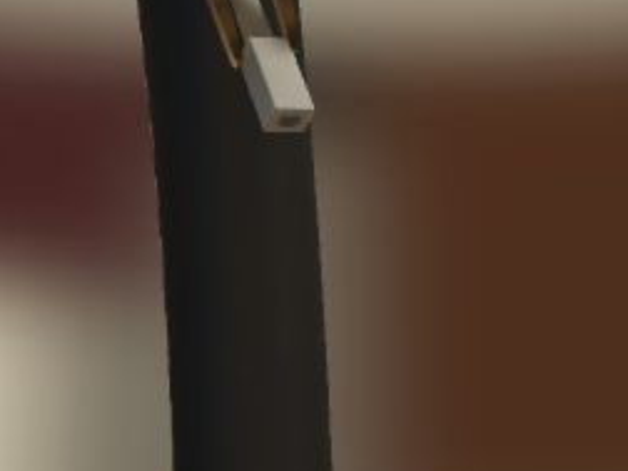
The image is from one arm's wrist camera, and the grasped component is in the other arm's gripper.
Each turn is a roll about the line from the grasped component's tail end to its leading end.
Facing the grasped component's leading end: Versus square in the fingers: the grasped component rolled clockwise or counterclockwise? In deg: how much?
Clockwise, 23°
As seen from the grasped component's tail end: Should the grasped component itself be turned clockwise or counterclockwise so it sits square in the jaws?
Clockwise
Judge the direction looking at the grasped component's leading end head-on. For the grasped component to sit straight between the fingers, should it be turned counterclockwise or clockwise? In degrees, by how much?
Counterclockwise, 23°
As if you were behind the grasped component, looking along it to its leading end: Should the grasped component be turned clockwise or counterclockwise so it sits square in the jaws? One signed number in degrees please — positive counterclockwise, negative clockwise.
-23
